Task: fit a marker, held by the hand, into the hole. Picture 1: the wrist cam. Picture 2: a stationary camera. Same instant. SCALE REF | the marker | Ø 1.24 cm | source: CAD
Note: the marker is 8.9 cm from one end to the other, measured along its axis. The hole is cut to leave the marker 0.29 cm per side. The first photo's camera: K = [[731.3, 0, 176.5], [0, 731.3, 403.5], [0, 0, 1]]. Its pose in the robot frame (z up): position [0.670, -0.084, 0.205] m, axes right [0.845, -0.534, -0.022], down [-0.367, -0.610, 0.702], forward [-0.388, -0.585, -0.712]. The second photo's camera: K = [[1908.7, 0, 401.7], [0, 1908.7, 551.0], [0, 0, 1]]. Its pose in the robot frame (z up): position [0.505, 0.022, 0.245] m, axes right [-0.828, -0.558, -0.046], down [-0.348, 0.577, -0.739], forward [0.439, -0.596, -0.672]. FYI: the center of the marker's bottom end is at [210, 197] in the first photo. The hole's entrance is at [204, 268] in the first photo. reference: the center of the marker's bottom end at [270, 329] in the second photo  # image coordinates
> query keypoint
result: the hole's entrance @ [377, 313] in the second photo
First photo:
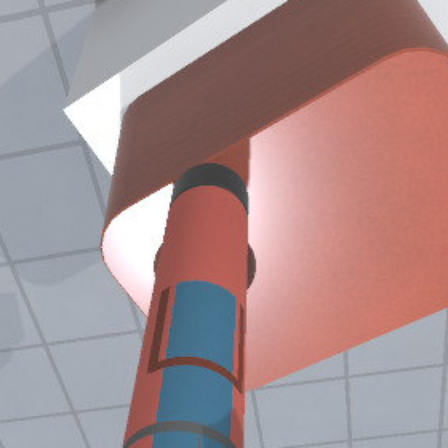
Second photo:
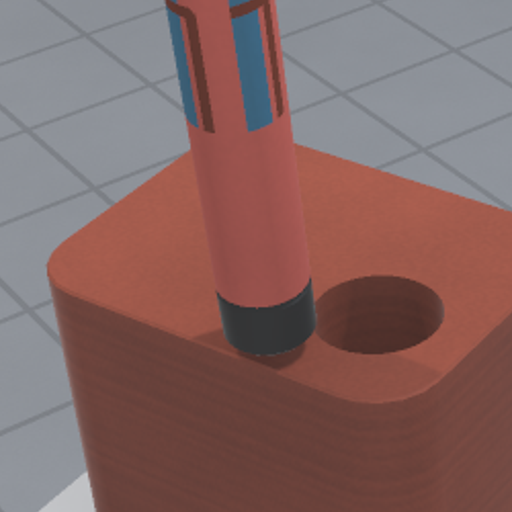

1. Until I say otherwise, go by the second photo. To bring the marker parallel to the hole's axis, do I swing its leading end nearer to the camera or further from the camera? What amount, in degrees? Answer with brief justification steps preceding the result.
Leading end at [270, 329]
30 mm back along its center line: [241, 138]
If it were straight, that would be at [247, 128]
The difference has a component of 9.2 px nearer to the camera
At about 4.18 px/mm, that's 9.2 / 4.18 = 2.2 mm
Its rear end leans asin(2.2 / 30) = 4° that way, so its leading end points further from the camera
Answer: 4 degrees nearer

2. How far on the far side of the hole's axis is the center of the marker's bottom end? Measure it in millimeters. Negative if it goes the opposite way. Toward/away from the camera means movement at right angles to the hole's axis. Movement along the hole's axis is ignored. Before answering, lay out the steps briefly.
The second photo: leading end at [270, 329], hole at [377, 313]
The first photo: leading end at [210, 197], hole at [204, 268]
Let g be the gap along the axis, d the offset away from the second photo's camera, and s the offset to the right in the second photo
s ≈ -14.3 mm
In the second photo it looks -1.2 mm out along the axis: 0.82 g + 0.58 d + 0.02 s = -1.2
In the first photo it looks 1.0 mm across the axis (right is positive): 0.93 d - 0.36 s = 1.0
Solving: g = 2.0 mm, d = -4.5 mm
Answer: -4.5

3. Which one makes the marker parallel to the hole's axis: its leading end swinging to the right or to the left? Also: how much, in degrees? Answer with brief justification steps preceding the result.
Leading end at [270, 329]
30 mm back along its center line: [241, 138]
If it were straight, that would be at [247, 128]
The difference has a component of 7.0 px to the left
At about 8.26 px/mm, that's 7.0 / 8.26 = 0.8 mm
Its rear end leans asin(0.8 / 30) = 2° that way, so its leading end points to the right
Answer: 2 degrees left

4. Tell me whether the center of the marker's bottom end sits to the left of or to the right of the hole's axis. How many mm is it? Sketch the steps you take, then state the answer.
Leading end at [270, 329], hole at [377, 313]
Gap along the axis ≈ 2.0 mm
Pushed straight in, it lands at [272, 342]
Its miss has a component of 107.2 px to the left
Scale that way ≈ 7.47 px/mm
Offset = 107.2 / 7.47 = 14.4 mm
Answer: 14.4 mm left
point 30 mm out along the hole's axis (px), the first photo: [205, 383]
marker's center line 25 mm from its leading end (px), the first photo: [201, 280]
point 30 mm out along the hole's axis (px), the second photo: [363, 115]
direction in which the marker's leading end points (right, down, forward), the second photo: [0.07, 0.68, 0.73]
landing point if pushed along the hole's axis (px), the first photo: [209, 191]

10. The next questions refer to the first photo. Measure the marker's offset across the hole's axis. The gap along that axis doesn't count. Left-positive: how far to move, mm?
1.1 mm

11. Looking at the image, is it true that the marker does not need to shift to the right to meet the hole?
Yes
